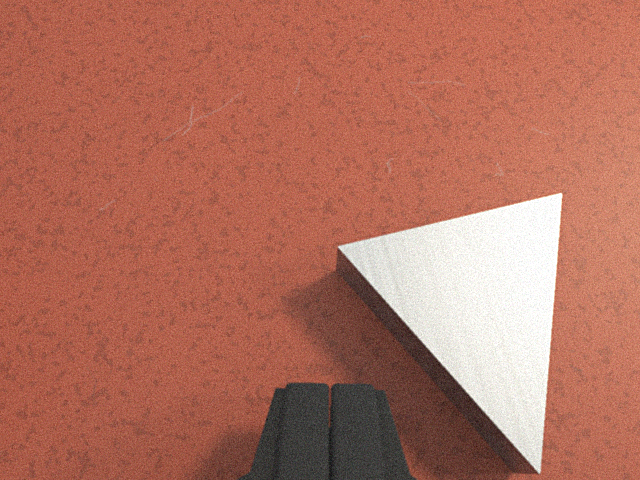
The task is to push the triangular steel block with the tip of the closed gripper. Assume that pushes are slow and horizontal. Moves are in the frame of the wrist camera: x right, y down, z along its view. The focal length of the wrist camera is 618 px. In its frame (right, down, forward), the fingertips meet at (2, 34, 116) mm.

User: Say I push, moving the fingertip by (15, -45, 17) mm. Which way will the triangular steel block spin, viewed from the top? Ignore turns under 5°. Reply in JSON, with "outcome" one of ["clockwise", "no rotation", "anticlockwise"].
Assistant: {"outcome": "clockwise"}
